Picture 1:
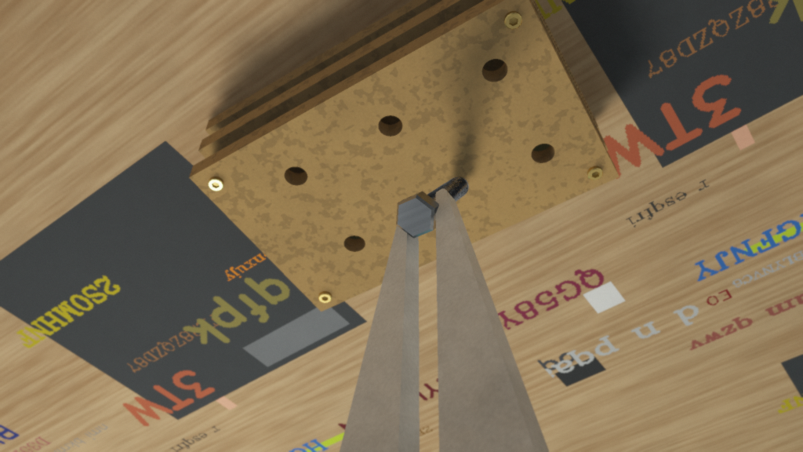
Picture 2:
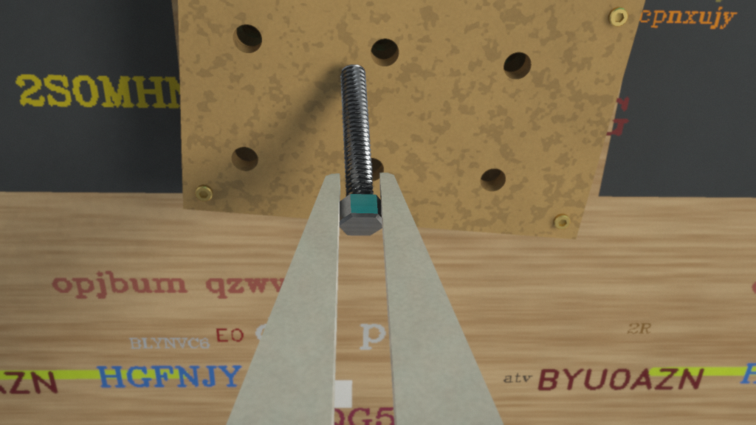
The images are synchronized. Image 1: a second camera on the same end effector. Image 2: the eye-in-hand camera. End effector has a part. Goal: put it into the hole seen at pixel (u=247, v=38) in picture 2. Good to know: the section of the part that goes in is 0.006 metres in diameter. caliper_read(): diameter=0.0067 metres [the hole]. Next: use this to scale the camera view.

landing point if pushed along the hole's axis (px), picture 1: [458, 180]
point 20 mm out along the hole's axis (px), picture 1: [555, 196]
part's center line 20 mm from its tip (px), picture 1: [439, 199]
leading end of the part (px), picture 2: [352, 71]

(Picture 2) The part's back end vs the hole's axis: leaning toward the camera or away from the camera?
away

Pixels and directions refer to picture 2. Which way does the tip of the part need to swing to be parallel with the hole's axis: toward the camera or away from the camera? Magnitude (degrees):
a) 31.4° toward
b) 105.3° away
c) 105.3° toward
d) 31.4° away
d

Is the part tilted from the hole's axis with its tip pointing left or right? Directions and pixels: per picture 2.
left

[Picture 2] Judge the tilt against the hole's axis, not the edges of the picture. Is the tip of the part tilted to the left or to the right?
The tip is tilted to the left.

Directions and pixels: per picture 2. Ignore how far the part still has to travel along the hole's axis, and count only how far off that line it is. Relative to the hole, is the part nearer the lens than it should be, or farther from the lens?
Farther
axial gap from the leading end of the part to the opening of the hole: 2.9 mm

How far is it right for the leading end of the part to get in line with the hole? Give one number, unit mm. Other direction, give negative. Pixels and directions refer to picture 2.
-25.2
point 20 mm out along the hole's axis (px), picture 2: [235, 64]
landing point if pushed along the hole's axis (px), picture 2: [352, 67]
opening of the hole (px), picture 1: [543, 153]
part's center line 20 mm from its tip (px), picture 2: [356, 142]
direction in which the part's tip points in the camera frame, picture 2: [-0.06, -0.88, 0.48]
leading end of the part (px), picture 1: [459, 186]

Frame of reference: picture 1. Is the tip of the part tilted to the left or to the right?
The tip is tilted to the right.

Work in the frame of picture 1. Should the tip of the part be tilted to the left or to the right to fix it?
The tip should be tilted to the left.
